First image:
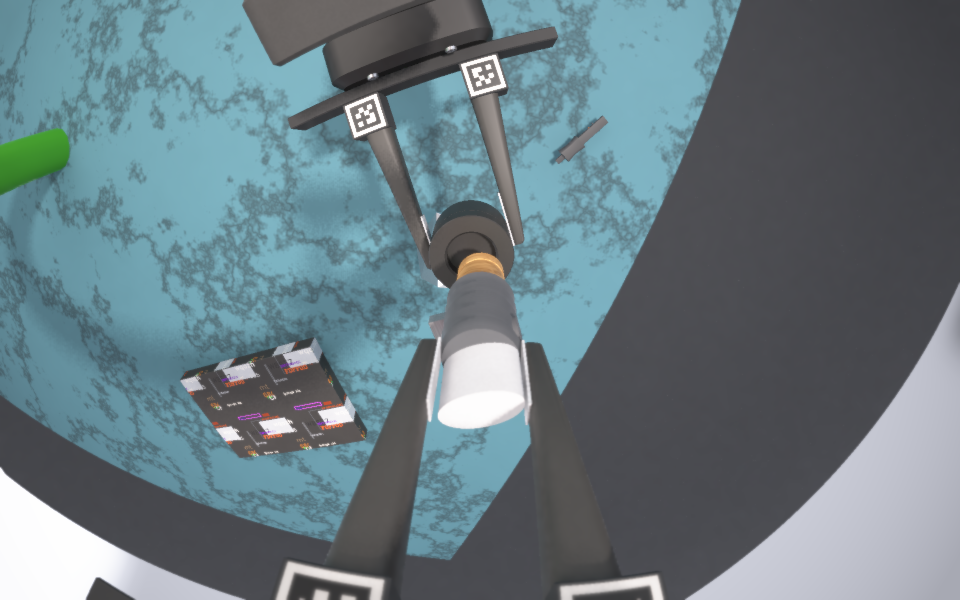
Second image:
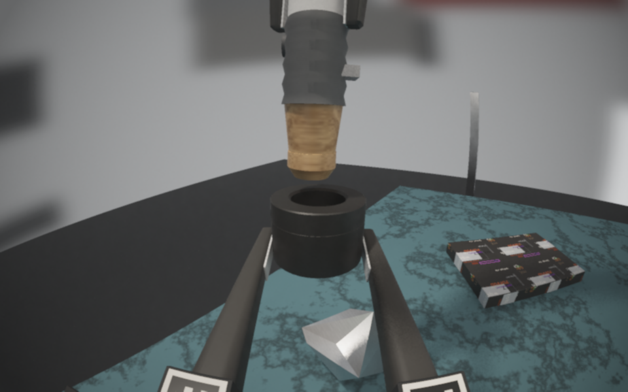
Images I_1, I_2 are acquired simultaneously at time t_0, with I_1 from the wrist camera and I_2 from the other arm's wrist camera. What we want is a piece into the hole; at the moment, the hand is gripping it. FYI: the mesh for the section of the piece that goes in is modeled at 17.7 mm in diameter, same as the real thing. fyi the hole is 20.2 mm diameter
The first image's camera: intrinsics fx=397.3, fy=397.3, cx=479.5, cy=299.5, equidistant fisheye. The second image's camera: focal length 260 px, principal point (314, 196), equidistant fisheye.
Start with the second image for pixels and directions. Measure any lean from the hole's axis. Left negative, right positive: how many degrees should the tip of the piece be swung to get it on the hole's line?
1.5°
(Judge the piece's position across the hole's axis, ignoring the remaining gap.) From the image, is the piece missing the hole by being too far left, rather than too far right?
Yes
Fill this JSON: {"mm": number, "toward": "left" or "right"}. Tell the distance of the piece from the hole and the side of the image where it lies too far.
{"mm": 2.6, "toward": "left"}
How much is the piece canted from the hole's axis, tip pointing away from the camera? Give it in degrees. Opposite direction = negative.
0.5
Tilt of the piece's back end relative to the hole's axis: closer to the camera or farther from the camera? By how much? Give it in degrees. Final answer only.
closer, 0.5 degrees
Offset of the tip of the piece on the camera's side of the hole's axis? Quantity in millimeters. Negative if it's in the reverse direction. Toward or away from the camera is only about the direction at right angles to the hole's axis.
-3.6
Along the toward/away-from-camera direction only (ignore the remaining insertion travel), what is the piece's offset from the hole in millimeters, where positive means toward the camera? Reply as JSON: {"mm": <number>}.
{"mm": -3.6}
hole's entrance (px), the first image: (471, 256)
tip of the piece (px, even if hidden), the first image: (480, 269)
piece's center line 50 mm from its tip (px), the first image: (480, 343)
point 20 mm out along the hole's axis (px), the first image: (471, 278)
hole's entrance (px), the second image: (318, 196)
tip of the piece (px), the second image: (311, 176)
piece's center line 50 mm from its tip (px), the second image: (315, 40)
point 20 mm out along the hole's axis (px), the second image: (318, 141)
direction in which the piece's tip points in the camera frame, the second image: [-0.03, 0.95, 0.32]
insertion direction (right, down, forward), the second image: [-0.01, 0.95, 0.31]
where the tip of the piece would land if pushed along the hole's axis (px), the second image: (311, 193)
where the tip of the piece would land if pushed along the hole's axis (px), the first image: (480, 262)
